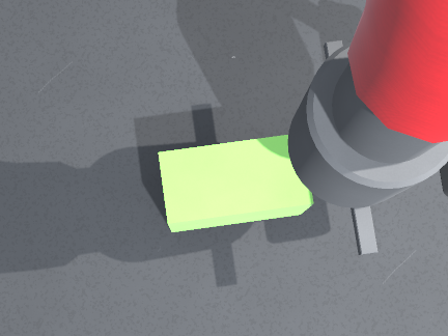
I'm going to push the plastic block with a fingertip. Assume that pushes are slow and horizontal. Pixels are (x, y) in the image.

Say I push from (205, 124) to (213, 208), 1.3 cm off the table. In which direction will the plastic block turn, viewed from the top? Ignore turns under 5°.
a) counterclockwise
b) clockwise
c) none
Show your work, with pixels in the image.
In the image, it goes mostly down.
The center of mass is at (233, 185).
The push's line passes left of the center of mass.
Pushing down, left of the center of mass, turns it counterclockwise.
Answer: a
